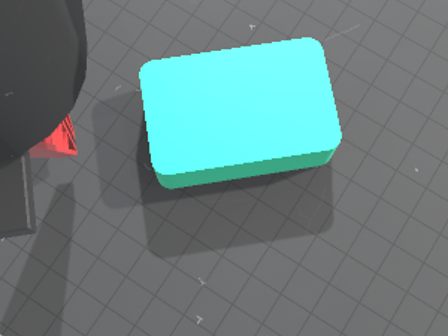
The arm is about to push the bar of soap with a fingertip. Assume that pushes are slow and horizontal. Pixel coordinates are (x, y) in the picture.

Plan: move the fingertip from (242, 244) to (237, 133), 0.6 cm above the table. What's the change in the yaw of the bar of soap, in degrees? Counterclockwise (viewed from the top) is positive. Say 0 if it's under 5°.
0
